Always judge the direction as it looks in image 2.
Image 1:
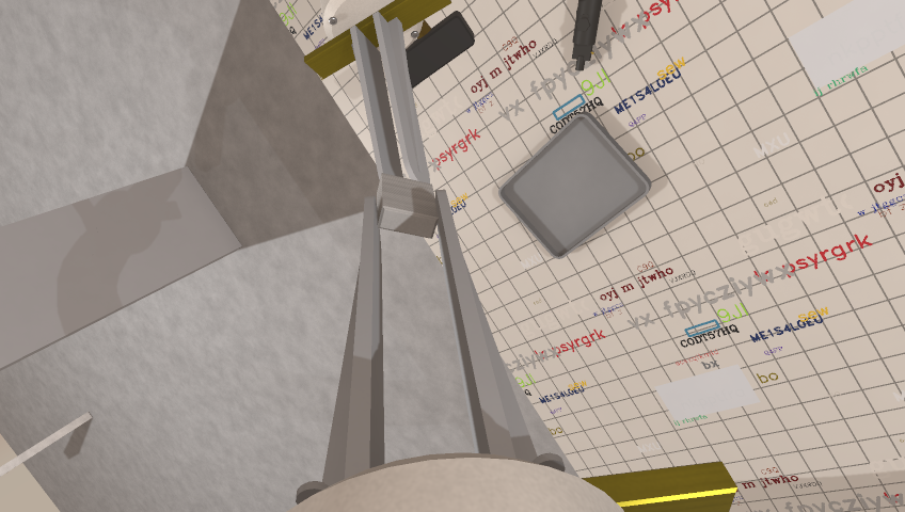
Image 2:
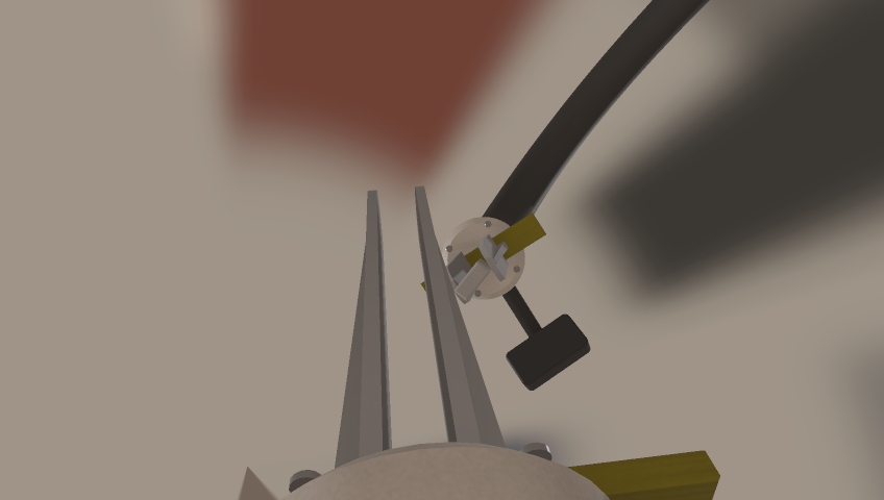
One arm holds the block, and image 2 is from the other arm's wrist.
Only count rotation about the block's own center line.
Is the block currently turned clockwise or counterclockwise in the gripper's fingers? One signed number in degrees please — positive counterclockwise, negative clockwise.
19
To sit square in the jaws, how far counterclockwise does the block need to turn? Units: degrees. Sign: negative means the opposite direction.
-19
